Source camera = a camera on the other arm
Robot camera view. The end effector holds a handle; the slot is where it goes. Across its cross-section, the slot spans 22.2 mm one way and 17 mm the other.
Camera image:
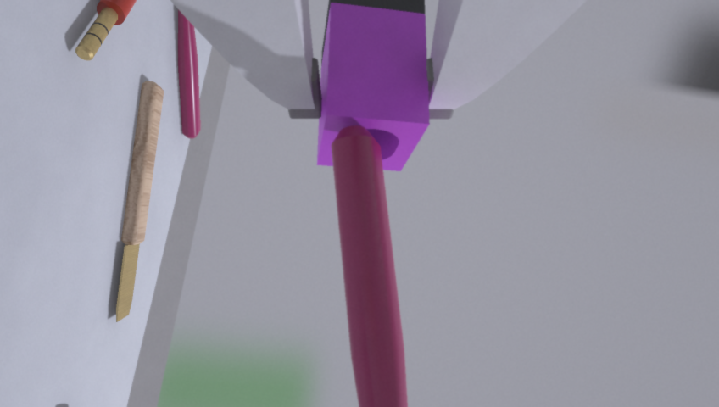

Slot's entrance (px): (368, 146)
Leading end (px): (354, 132)
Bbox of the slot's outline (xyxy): [338, 128, 399, 161]
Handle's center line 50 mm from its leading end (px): (374, 320)
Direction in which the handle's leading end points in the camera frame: [-0.10, -0.97, 0.22]
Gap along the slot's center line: 0.0013 m
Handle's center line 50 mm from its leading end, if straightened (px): (351, 320)
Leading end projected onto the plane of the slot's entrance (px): (354, 128)

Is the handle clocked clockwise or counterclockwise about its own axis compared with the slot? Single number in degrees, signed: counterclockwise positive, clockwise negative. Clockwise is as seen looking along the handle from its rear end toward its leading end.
27

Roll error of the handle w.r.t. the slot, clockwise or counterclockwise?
Counterclockwise

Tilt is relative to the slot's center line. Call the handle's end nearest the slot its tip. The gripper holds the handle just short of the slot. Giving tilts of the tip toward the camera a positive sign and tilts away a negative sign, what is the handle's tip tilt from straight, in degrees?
+6°

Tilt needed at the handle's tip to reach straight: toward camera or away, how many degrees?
Away, 6°

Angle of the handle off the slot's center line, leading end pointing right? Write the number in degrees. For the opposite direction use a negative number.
-7

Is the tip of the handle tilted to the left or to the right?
The tip is tilted to the left.

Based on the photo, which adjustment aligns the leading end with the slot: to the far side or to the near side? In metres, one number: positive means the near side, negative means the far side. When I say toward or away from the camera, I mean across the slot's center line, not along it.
-0.0111

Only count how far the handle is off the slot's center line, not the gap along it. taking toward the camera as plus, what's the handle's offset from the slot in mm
+11.1 mm

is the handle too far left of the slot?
yes

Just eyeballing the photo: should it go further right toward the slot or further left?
It should go further right.
